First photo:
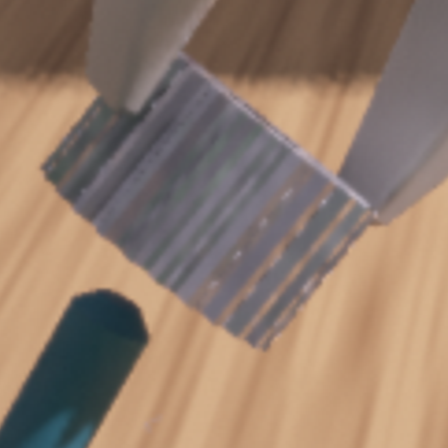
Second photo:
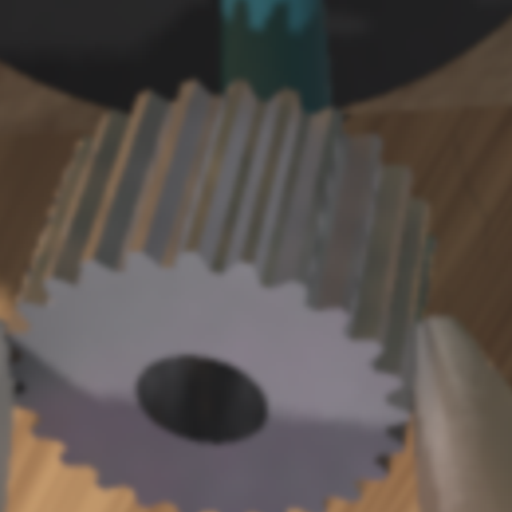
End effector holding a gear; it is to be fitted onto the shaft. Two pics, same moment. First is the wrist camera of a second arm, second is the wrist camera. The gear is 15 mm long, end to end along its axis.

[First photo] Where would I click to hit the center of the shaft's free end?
x=121, y=300
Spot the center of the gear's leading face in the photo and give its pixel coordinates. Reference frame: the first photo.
x=154, y=257
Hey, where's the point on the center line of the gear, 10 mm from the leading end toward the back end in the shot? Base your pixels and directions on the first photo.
x=226, y=169
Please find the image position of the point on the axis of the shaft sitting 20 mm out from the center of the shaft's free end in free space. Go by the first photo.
x=234, y=100
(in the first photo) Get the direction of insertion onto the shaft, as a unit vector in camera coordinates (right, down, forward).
[-0.49, 0.86, 0.16]
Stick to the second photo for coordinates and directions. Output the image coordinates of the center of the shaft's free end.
x=278, y=164
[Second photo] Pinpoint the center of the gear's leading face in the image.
x=245, y=230
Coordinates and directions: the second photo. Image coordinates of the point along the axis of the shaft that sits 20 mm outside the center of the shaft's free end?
x=287, y=387
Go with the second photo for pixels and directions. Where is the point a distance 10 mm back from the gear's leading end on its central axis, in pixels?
x=218, y=337
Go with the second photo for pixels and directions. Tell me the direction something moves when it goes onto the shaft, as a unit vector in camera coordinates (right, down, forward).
[0.00, -0.75, 0.66]
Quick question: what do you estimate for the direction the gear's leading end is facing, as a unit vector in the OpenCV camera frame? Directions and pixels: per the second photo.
[0.19, -0.73, 0.65]
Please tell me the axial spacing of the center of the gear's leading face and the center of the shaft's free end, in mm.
4.0
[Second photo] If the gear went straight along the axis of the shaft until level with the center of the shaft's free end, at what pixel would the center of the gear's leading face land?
x=244, y=190
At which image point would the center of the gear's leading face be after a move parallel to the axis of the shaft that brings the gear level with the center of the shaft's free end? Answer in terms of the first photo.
x=132, y=296
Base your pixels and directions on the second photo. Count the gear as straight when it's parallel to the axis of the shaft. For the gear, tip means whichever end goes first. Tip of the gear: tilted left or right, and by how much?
Right by 10.9°
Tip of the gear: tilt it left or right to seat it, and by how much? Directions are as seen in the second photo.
Left by 10.9°
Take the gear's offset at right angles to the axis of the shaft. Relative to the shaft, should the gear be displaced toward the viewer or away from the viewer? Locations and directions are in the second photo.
Toward the viewer
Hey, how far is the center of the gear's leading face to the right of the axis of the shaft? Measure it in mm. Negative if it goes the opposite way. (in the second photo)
-2.4
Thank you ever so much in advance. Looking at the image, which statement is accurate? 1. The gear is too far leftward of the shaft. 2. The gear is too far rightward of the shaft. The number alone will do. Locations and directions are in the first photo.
2
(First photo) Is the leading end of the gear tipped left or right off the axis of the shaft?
left
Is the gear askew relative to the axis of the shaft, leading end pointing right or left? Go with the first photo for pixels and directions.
left
